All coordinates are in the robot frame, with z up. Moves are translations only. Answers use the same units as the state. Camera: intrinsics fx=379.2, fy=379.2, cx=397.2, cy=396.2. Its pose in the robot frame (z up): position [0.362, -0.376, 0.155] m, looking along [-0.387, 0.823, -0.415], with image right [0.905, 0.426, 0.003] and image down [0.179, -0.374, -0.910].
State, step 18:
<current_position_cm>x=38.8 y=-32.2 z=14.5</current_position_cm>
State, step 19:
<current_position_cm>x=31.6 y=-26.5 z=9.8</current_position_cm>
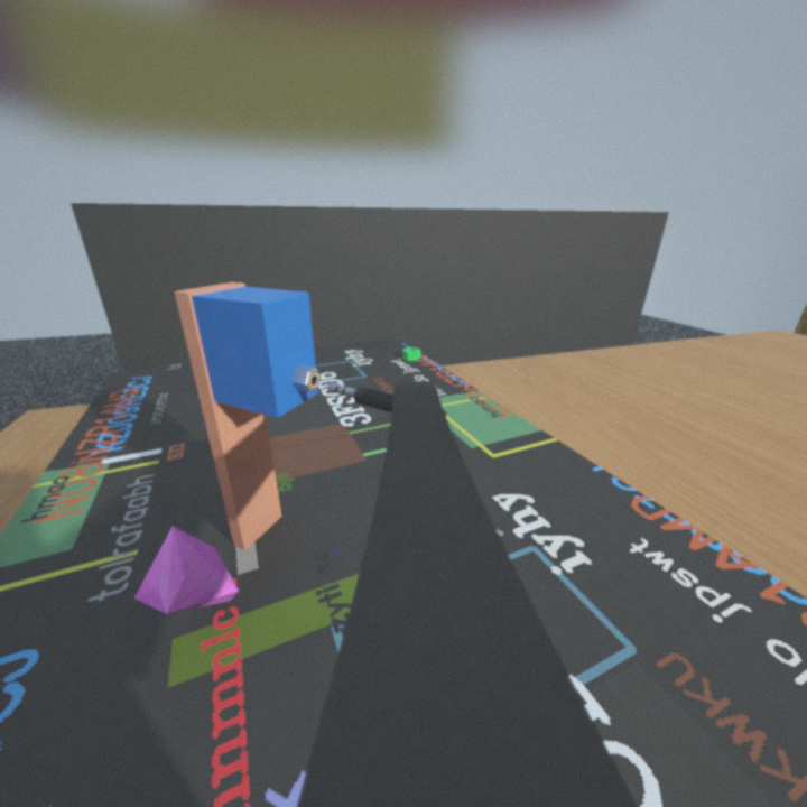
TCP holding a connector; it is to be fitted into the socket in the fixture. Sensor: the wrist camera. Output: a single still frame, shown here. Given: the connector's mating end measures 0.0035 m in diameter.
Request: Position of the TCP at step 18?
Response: x=38.8 y=-32.2 z=14.5
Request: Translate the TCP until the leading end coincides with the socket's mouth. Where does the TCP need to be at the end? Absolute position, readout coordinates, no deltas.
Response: x=30.6 y=-26.2 z=9.8
